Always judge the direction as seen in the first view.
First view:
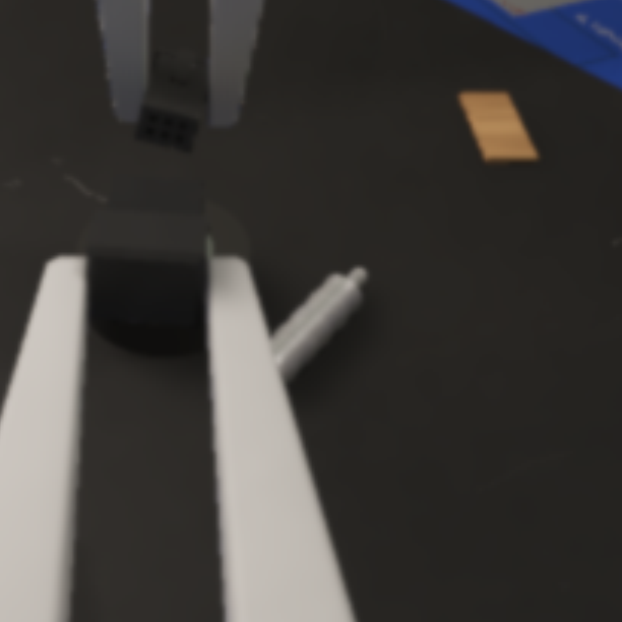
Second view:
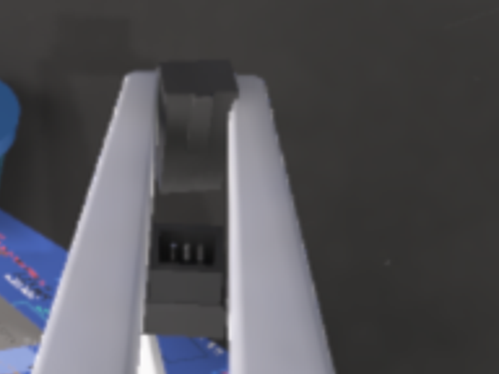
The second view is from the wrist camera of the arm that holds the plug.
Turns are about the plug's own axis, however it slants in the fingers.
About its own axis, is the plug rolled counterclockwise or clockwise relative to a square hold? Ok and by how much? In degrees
11° clockwise
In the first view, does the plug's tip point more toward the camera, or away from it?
Toward
